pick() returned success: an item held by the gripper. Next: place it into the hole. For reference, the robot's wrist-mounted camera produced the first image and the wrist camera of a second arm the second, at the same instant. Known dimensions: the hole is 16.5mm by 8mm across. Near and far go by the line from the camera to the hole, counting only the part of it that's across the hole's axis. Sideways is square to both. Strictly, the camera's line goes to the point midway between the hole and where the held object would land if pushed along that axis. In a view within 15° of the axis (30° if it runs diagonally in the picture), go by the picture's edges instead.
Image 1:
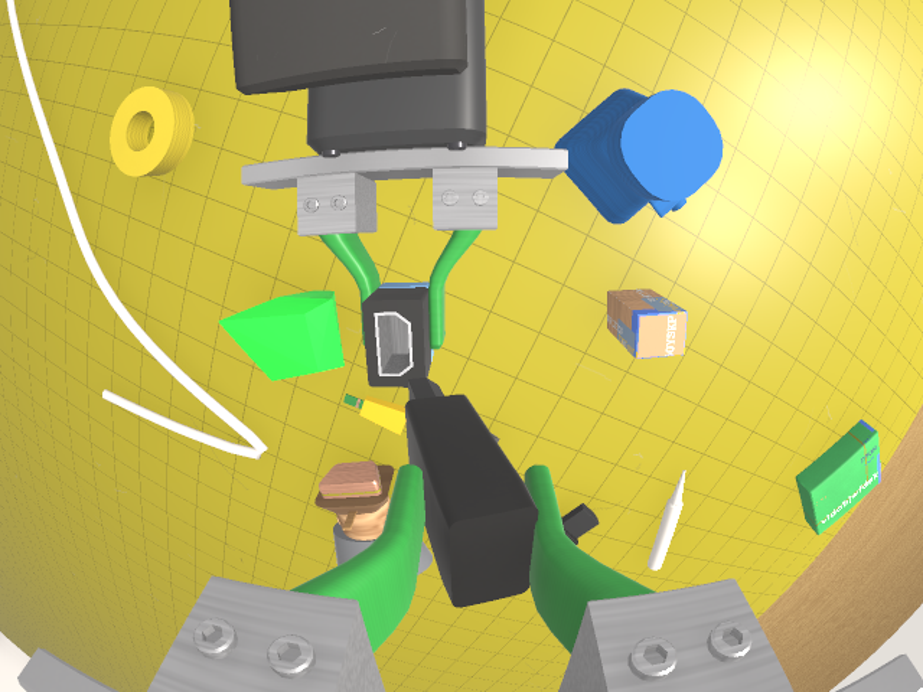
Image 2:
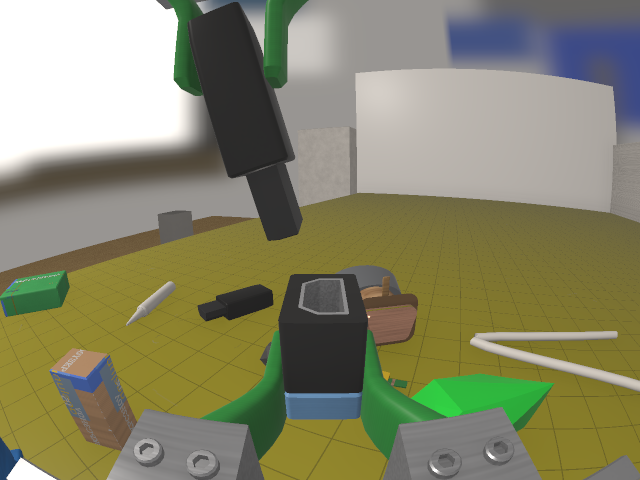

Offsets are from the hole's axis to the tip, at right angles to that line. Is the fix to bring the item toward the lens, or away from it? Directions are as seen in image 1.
Toward the lens, 8.6 mm.
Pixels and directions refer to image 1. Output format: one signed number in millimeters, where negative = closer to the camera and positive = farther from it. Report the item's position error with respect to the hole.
8.6
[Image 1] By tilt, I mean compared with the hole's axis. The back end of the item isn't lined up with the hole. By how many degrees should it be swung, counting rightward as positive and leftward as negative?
-15°
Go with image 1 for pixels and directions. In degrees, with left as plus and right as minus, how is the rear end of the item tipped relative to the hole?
-15°
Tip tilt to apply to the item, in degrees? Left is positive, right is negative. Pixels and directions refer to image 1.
-15°
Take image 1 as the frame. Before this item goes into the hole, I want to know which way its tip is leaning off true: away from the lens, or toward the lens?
Away from the lens
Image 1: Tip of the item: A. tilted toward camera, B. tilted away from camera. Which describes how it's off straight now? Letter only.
B
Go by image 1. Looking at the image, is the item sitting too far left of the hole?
No
